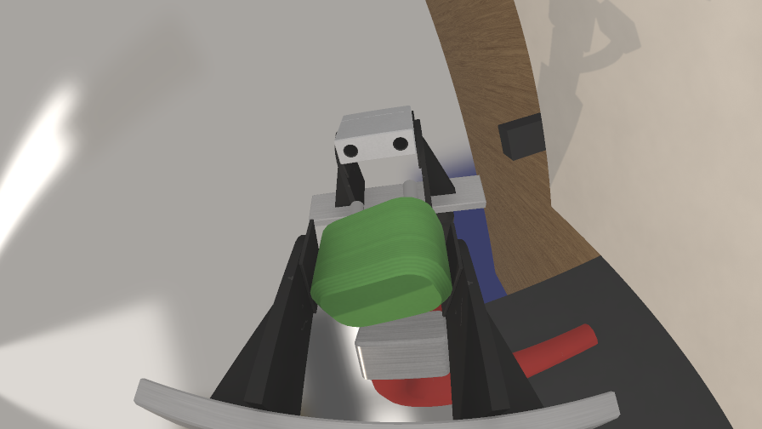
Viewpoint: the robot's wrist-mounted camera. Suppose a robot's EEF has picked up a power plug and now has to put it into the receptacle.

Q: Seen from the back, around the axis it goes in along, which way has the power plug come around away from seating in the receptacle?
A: Counterclockwise
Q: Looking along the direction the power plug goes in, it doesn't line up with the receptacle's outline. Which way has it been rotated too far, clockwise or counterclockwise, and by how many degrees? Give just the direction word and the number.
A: counterclockwise 17
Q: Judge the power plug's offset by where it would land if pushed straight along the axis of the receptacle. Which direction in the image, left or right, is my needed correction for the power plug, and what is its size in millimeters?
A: Left, 3.9 mm
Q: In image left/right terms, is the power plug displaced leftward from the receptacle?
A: No
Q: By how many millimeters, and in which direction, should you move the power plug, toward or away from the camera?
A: 4.3 mm toward the camera
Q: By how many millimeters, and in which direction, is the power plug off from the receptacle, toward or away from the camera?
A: 4.3 mm away from the camera
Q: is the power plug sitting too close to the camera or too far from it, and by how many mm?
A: too far from the camera, 4.3 mm
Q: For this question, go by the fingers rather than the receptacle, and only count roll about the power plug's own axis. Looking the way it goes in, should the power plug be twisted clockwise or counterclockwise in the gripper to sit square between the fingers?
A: It should be twisted clockwise in the gripper.
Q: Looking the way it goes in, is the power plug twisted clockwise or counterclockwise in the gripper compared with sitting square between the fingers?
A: It's twisted counterclockwise in the gripper.
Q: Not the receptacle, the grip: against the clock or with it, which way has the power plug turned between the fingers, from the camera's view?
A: against
